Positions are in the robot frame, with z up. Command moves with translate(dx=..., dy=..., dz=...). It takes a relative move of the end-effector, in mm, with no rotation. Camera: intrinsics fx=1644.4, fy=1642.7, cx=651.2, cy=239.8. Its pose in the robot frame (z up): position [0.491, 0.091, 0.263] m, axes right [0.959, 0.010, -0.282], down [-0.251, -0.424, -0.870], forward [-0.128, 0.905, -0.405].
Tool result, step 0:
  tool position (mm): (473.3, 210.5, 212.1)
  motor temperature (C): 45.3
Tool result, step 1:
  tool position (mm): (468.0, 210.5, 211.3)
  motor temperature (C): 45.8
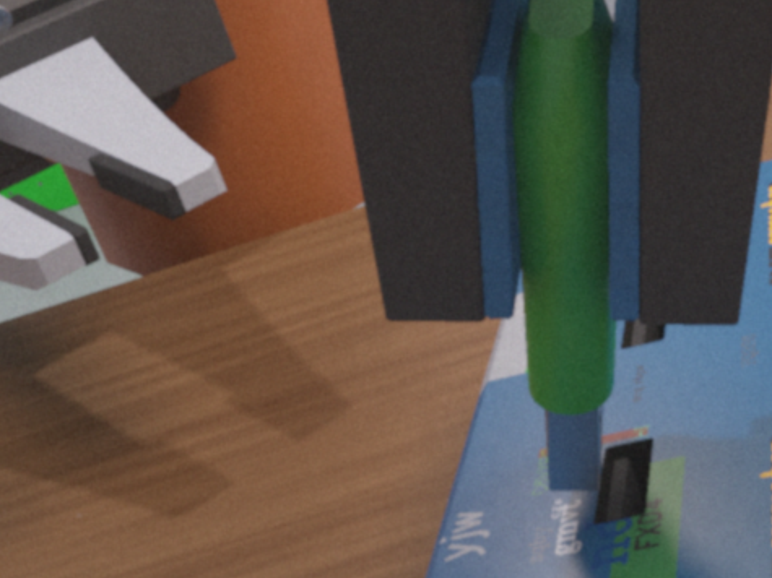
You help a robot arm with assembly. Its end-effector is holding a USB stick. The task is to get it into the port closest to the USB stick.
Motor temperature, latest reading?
45.8 C

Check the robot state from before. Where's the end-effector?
(468.0, 210.5, 211.3)

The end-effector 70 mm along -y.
translate(dx=0.0, dy=-70.0, dz=0.0)

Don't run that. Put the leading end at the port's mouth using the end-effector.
translate(dx=3.4, dy=-2.0, dz=-3.8)
